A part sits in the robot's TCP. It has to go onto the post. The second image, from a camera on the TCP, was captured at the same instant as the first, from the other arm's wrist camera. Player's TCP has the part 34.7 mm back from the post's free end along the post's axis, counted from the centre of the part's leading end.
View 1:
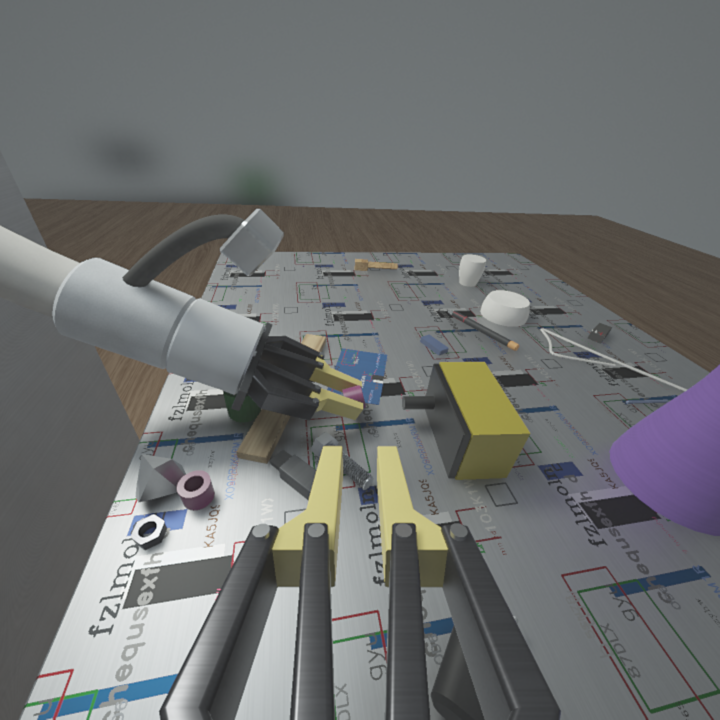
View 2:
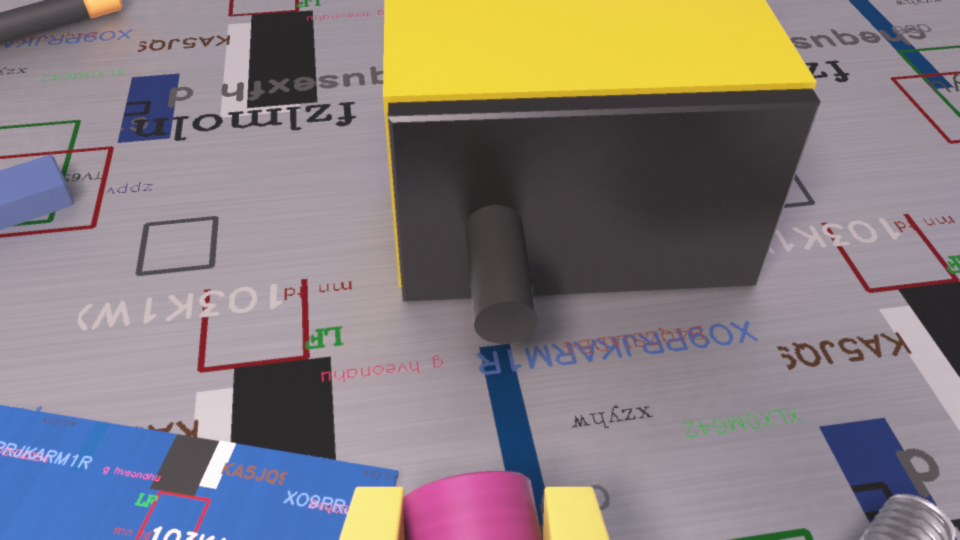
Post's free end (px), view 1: (403, 402)
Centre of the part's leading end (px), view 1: (363, 396)
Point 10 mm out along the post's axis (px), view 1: (392, 403)
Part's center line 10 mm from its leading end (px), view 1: (352, 399)
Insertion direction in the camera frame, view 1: [0.99, 0.00, 0.11]
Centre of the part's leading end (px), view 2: (465, 492)
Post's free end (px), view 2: (505, 323)
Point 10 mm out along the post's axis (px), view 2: (510, 365)
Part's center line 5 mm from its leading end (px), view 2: (470, 523)
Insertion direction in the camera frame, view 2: [-0.07, -0.71, 0.70]
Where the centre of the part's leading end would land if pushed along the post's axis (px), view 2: (454, 326)
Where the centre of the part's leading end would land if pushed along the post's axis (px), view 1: (401, 395)

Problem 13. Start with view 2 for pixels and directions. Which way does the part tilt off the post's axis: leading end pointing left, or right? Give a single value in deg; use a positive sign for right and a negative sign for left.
-5

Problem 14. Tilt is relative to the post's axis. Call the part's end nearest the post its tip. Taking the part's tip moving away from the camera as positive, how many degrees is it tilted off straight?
-15°

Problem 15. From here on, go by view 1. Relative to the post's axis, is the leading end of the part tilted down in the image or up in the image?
Up

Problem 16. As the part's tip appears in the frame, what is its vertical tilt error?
Tip tilted up
